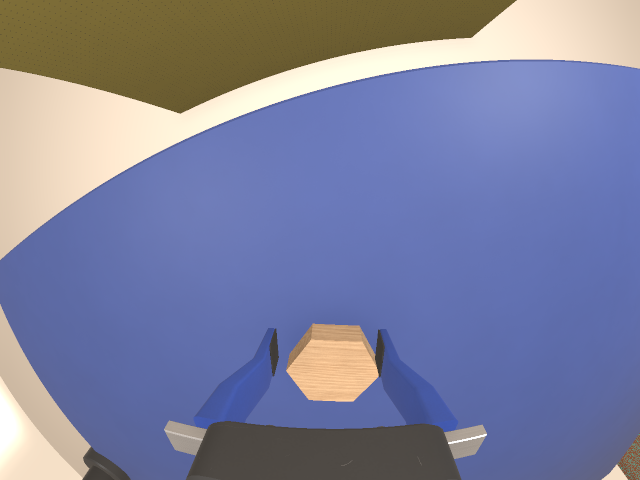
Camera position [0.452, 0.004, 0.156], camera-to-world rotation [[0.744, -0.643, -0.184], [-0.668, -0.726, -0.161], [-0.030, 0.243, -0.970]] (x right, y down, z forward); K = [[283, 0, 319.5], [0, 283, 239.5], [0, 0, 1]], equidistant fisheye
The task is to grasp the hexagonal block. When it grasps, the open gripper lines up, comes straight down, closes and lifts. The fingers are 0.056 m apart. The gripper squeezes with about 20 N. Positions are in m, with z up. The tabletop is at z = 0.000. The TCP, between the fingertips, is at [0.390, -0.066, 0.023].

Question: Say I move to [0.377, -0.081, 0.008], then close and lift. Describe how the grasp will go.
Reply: A finger hits the hexagonal block on the way in.
